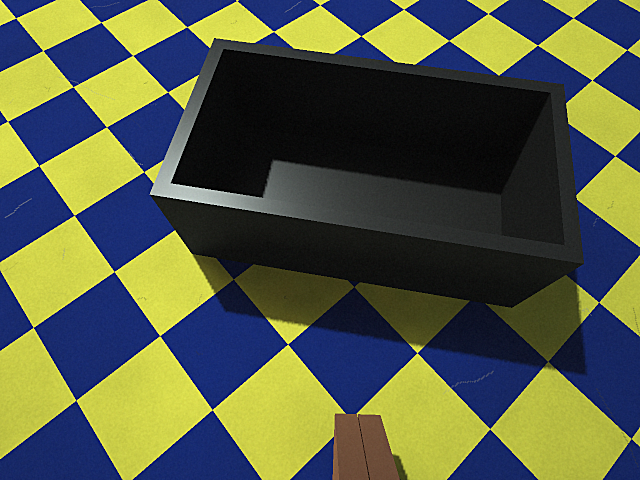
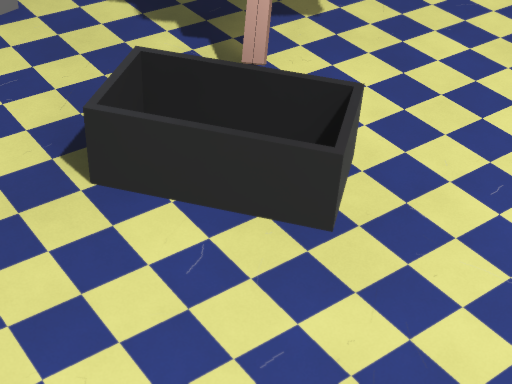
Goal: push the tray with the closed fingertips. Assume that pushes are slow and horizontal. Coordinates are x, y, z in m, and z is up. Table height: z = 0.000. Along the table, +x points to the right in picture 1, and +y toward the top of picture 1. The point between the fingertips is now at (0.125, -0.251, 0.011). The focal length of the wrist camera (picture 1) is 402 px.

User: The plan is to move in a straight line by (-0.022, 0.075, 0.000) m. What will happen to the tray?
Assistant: It slides, and turns clockwise by about 30° (seen from above).

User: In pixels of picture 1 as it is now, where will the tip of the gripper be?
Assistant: (279, 192)

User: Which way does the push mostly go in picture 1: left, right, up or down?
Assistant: up

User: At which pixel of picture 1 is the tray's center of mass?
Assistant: (363, 182)

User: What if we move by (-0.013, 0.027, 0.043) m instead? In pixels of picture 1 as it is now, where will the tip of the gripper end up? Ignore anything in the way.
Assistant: (298, 297)

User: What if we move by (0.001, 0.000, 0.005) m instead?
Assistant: (361, 457)

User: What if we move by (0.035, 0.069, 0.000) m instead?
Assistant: (457, 208)
